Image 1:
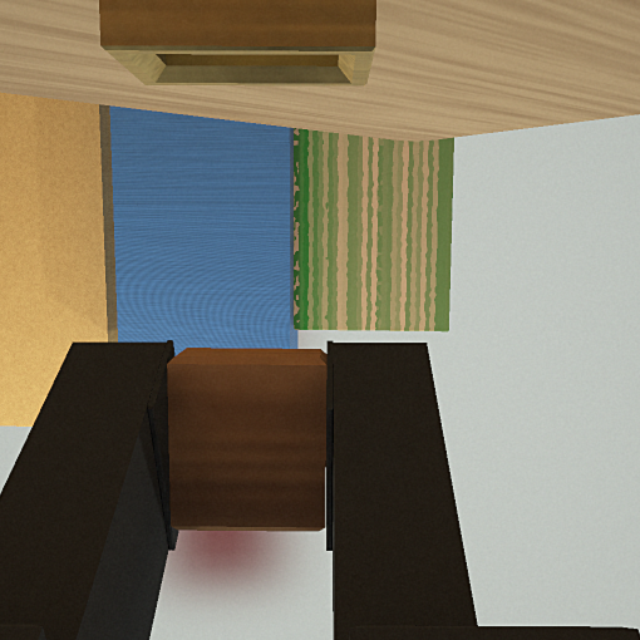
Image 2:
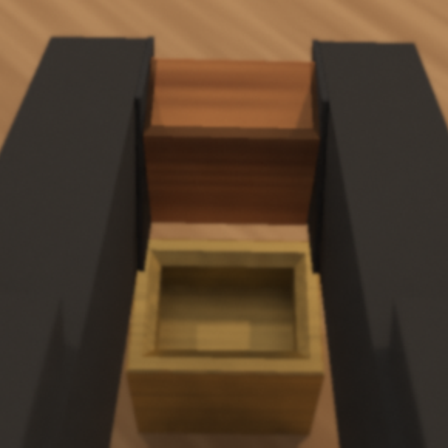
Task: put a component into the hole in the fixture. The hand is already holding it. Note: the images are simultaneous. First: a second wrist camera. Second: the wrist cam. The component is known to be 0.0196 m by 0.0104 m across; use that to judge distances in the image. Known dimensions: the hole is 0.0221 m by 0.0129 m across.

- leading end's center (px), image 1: (250, 352)
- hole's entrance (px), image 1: (247, 70)
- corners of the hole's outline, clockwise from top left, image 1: (144, 57), (339, 58), (338, 80), (166, 80)
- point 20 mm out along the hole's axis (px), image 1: (249, 237)
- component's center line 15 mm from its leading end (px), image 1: (251, 465)
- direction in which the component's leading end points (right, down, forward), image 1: [0.01, -0.99, -0.16]
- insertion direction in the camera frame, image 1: [0.00, -0.99, -0.16]
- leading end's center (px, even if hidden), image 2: (229, 189)
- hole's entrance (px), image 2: (226, 302)
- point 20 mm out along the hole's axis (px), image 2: (228, 245)
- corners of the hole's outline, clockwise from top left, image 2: (160, 260), (295, 262), (298, 346), (153, 344)
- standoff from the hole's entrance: 34.6 mm
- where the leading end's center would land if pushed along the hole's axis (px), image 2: (227, 296)
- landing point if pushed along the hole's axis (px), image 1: (248, 71)
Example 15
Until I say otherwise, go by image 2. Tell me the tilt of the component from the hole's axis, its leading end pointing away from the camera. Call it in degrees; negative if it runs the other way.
0
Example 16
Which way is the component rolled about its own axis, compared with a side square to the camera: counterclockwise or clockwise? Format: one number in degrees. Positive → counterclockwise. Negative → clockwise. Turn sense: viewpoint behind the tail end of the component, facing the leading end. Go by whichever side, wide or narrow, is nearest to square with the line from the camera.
1
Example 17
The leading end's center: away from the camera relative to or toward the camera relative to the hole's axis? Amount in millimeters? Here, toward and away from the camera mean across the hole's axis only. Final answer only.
1.0 mm away
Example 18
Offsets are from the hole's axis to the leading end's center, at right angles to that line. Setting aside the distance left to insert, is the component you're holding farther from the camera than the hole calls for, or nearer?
Farther
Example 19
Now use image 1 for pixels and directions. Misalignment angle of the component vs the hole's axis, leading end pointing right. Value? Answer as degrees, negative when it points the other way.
0
